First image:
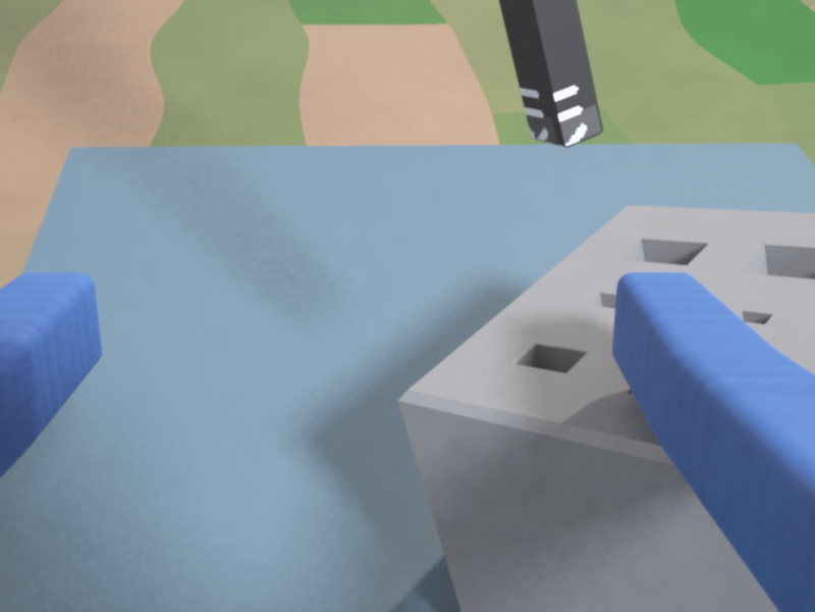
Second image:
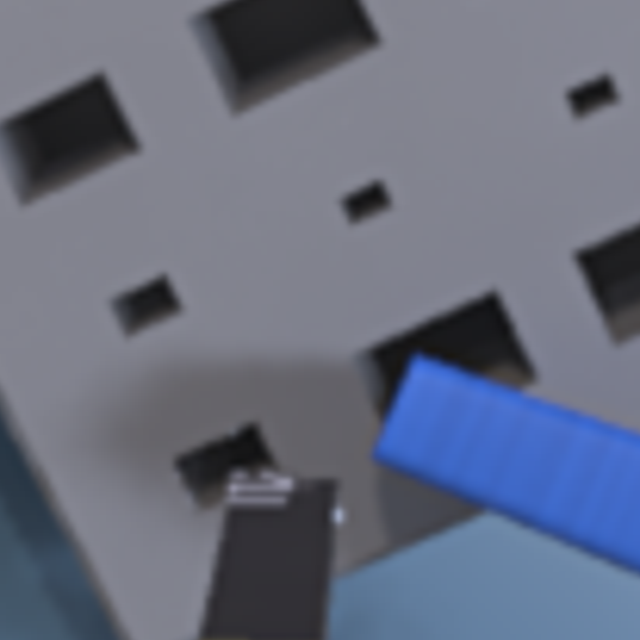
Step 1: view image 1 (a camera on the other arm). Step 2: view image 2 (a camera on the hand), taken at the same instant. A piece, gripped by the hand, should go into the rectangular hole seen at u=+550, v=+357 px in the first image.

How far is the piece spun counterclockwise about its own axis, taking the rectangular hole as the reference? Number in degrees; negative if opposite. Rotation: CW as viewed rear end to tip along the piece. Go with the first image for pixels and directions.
-26.7

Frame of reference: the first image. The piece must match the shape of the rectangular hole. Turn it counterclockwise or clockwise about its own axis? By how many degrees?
counterclockwise, 26.7°

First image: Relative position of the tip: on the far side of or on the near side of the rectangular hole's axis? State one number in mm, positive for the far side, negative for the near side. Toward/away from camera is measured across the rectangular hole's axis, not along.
-2

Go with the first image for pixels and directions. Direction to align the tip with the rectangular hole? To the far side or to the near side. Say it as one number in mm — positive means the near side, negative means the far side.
-2
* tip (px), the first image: (567, 137)
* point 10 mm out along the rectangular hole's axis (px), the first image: (536, 294)
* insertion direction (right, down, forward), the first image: [0.25, 0.88, 0.41]
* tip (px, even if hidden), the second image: (285, 506)
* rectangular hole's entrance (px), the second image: (226, 467)
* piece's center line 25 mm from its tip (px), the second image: (269, 613)
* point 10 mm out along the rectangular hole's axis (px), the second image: (223, 498)
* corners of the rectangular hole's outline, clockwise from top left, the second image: (171, 460), (255, 421), (282, 475), (198, 513)
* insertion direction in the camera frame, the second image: [0.05, -0.28, 0.96]
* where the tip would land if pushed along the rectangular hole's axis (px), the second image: (289, 407)
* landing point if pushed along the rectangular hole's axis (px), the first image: (608, 355)

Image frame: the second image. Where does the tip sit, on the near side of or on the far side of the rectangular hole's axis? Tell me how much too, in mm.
near side, 6 mm
